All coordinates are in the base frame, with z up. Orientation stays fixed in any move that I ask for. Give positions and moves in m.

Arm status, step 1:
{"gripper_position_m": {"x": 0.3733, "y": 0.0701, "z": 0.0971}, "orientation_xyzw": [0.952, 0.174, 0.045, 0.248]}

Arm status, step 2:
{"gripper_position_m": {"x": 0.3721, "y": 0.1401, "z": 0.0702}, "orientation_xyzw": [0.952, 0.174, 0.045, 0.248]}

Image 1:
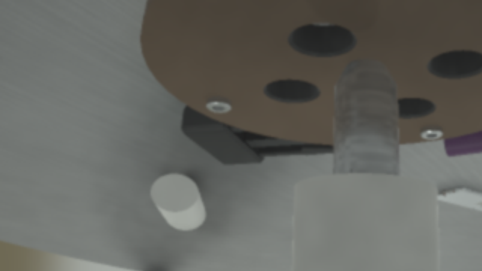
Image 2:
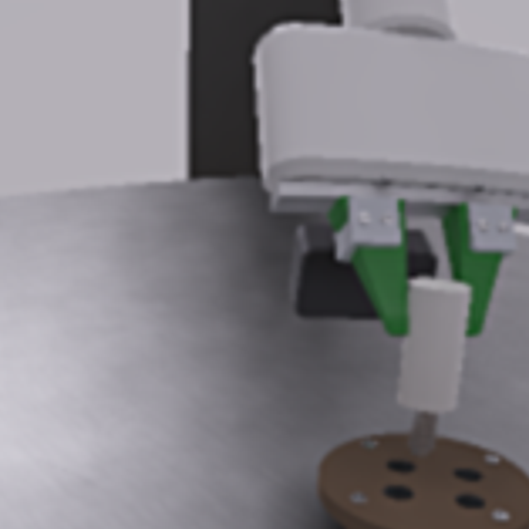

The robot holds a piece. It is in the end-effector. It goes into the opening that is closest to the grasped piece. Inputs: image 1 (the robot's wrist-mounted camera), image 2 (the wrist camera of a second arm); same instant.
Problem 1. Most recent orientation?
[0.952, 0.174, 0.045, 0.248]
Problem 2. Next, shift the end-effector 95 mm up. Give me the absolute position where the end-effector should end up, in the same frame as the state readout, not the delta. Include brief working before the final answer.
Now at {"x": 0.3721, "y": 0.1401, "z": 0.0702}
Move by {"x": 0.0000, "y": 0.0000, "z": 0.0950}
x: 0.3721 + 0.0000 = 0.3721
y: 0.1401 + 0.0000 = 0.1401
z: 0.0702 + 0.0950 = 0.1652
=> {"x": 0.3721, "y": 0.1401, "z": 0.1652}
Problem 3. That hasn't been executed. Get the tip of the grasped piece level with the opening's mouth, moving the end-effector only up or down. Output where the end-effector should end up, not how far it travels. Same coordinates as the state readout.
{"x": 0.3721, "y": 0.1401, "z": 0.0650}
